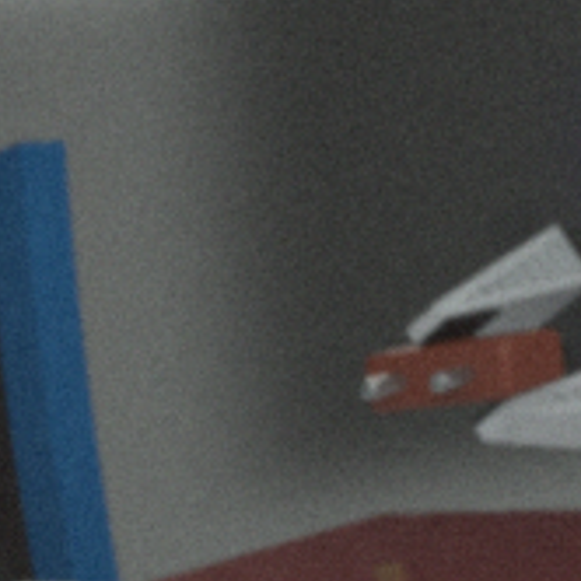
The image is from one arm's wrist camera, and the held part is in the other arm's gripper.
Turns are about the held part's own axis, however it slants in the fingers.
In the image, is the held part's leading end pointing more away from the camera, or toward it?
Toward
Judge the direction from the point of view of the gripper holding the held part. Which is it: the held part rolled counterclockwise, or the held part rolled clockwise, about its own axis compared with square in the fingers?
Counterclockwise
